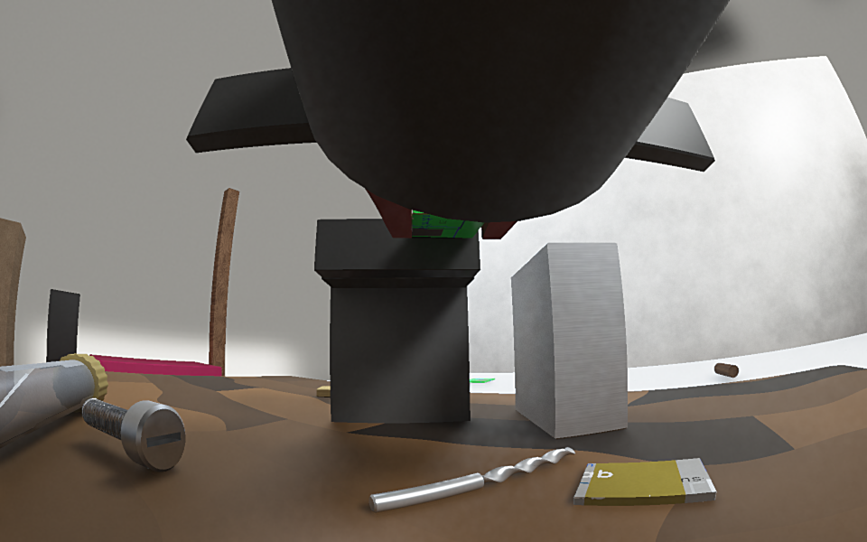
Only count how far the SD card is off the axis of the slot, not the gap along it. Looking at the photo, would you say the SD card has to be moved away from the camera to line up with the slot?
No
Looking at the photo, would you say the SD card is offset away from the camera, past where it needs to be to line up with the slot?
Yes
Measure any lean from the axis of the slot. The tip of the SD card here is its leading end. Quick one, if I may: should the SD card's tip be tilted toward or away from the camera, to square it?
Toward
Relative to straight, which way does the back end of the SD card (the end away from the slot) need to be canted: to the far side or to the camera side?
Far side
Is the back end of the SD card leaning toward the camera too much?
Yes
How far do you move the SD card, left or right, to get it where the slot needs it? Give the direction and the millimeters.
7 mm left
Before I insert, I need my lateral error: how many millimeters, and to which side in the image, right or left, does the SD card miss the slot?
7 mm, right
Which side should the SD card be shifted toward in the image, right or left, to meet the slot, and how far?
Left, 7 mm
